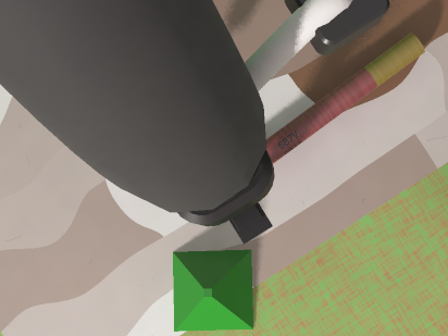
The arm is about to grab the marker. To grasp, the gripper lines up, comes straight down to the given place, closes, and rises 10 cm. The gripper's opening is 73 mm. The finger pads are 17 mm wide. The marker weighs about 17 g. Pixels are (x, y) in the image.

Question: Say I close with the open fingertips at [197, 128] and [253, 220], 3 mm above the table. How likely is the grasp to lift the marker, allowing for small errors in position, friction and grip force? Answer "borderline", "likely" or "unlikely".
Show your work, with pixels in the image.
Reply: Way in: clear.
Between the pads: nothing. They close 9 mm to the side of it.
Answer: unlikely
